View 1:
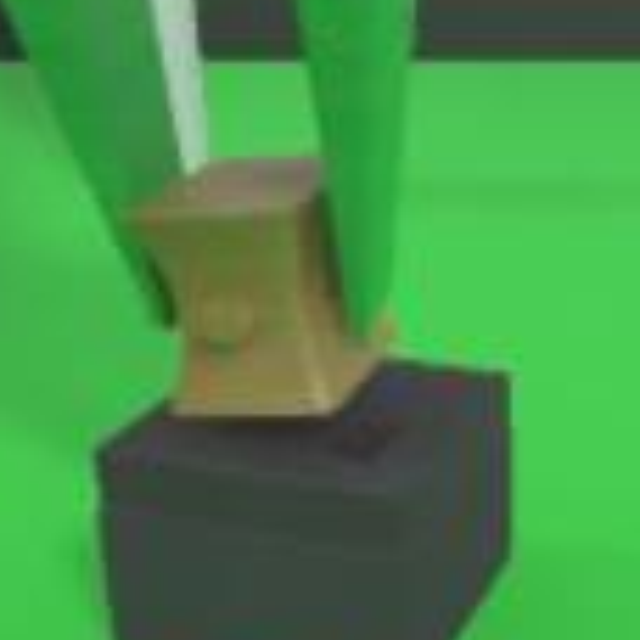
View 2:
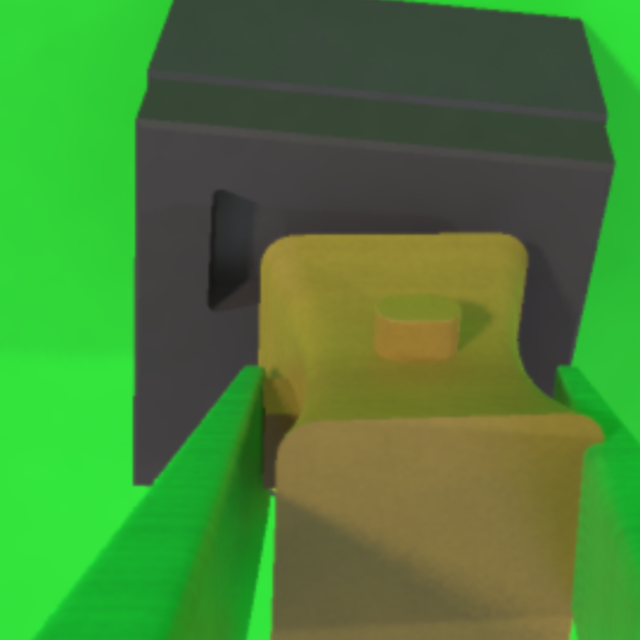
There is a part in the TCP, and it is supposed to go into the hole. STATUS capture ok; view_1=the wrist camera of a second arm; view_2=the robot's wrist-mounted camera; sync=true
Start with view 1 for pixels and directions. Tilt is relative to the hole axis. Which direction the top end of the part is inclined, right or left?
It is inclined to the left.
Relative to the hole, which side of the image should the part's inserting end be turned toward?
Left
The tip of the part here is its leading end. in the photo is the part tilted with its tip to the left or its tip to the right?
right
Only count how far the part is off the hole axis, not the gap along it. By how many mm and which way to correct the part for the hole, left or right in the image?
11 mm right
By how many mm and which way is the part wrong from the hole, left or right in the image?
11 mm left
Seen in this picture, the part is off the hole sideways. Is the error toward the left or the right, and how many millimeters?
Toward the left, 11 mm
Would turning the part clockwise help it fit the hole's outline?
Yes.
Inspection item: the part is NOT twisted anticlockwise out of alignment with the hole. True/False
False
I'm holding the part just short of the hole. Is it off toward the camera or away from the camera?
It's off away from the camera.
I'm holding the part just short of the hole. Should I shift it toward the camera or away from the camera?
I should shift it toward the camera.
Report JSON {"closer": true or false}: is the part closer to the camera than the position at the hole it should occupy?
{"closer": false}
